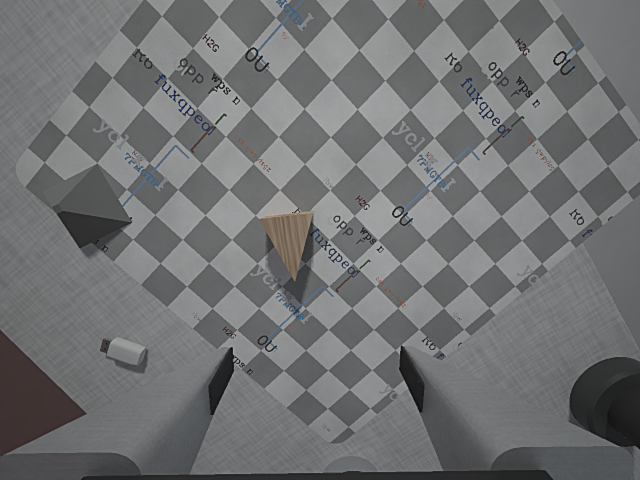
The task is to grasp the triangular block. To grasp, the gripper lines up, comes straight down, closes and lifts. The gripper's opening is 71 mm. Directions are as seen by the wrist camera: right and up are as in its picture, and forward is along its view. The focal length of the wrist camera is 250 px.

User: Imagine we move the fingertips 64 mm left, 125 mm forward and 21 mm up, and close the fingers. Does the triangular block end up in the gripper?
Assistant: No.

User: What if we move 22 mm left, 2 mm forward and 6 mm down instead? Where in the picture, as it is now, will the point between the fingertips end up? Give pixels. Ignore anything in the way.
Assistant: (266, 369)

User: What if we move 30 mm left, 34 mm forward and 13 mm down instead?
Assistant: (264, 352)
